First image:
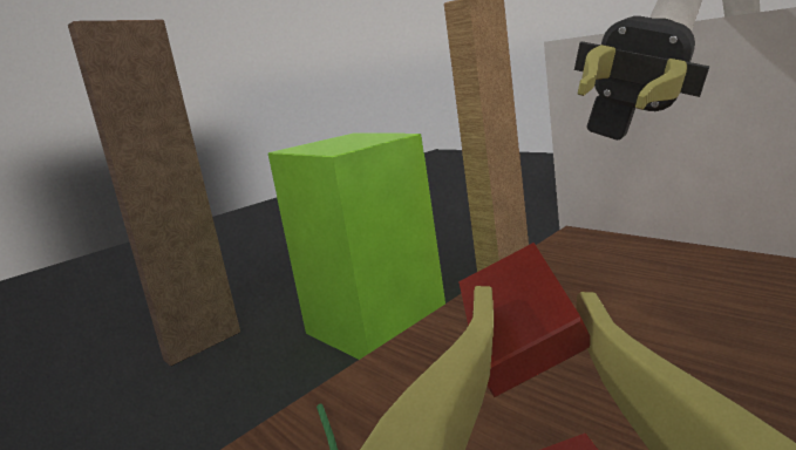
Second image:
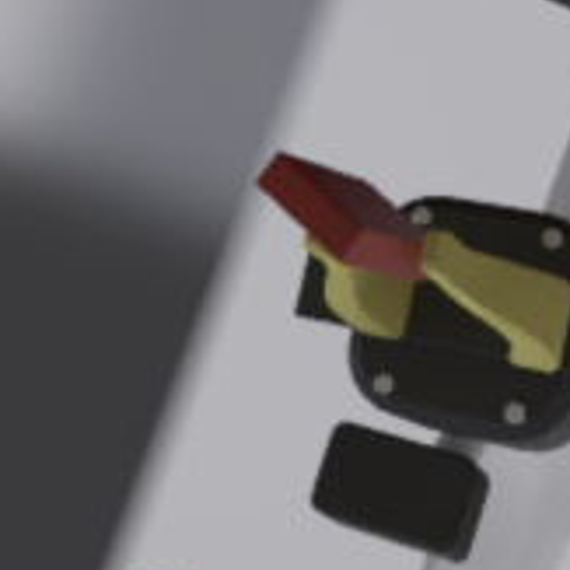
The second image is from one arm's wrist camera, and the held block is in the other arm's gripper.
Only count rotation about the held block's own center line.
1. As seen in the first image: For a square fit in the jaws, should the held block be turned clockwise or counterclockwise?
clockwise
